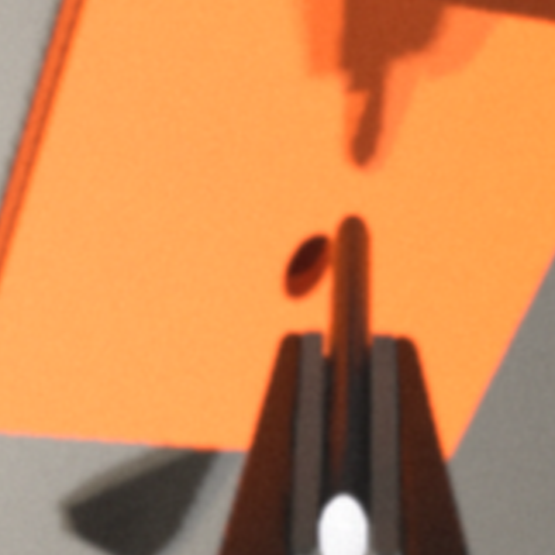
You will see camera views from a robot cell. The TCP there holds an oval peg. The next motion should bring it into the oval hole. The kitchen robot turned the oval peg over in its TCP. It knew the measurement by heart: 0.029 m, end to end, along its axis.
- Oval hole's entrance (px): (308, 267)
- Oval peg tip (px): (352, 246)
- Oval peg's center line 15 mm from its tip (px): (348, 379)
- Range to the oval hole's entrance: 15.2 cm
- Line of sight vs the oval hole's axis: 51°
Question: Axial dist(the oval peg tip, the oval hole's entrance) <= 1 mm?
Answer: No
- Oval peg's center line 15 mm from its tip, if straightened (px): (380, 385)
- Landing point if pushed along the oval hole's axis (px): (341, 189)
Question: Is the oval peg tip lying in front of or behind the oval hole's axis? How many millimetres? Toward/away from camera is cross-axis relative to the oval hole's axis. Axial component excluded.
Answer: 10.4 mm in front
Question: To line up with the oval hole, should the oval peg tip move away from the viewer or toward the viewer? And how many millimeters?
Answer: 10.4 mm away
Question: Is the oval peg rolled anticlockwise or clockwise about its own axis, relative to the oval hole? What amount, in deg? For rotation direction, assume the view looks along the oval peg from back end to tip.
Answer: 18° anticlockwise
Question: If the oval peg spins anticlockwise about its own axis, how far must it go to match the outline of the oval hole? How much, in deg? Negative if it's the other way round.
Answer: -18
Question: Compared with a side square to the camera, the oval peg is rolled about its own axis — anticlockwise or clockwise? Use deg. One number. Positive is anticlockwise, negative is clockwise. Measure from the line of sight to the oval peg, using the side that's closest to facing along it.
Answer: 1
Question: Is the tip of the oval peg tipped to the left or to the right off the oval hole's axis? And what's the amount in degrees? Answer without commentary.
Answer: 10° right
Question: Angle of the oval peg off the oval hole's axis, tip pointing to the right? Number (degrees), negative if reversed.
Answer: 10
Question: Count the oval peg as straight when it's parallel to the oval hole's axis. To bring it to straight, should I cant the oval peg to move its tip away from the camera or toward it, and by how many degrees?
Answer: Tip toward the camera, 5°
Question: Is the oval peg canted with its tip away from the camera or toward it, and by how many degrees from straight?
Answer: Tip away from the camera, 5°
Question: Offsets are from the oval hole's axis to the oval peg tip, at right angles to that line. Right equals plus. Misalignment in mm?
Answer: 4.9 mm
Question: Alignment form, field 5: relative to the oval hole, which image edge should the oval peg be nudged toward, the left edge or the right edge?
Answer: Left edge
